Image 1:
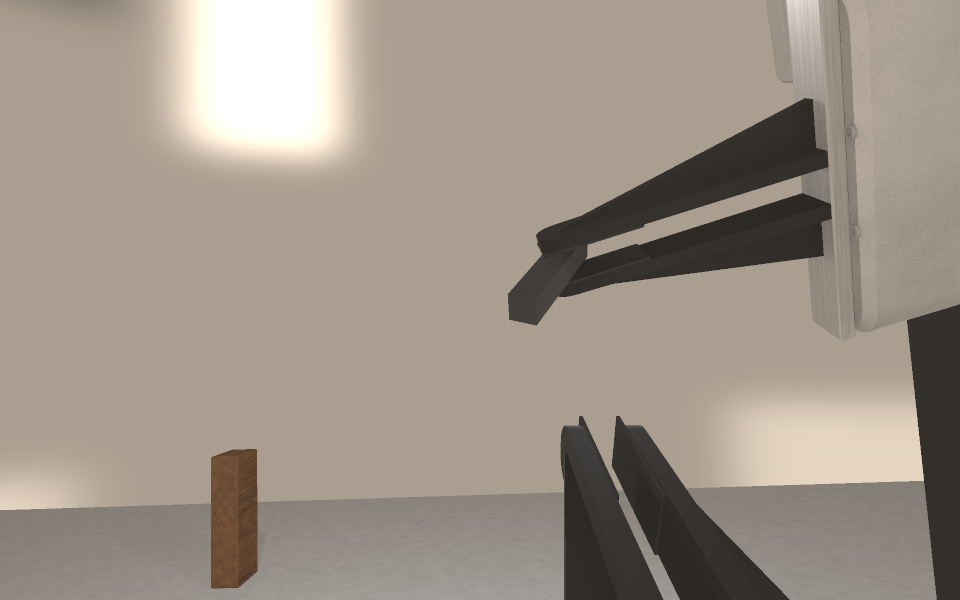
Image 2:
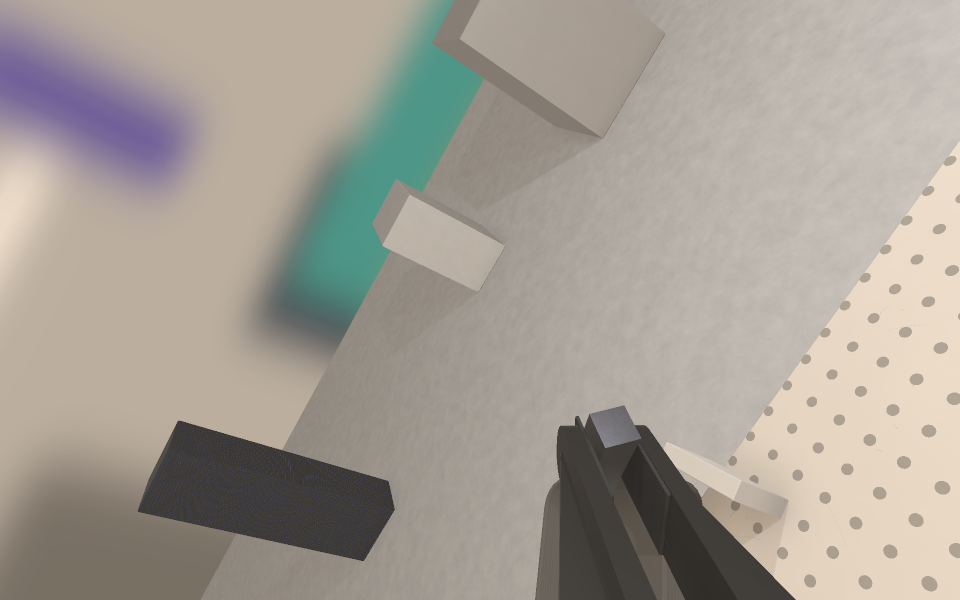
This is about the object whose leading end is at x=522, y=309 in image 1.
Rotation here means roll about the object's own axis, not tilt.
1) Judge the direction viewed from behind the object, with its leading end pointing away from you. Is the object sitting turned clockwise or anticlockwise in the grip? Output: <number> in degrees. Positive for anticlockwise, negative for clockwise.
+14.7
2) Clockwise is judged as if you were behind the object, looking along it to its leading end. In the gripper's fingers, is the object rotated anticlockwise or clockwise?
Anticlockwise
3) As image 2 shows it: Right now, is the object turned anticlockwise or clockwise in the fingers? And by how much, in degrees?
14.7 degrees anticlockwise
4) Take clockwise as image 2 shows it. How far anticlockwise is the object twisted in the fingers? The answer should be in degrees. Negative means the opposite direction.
+14.7
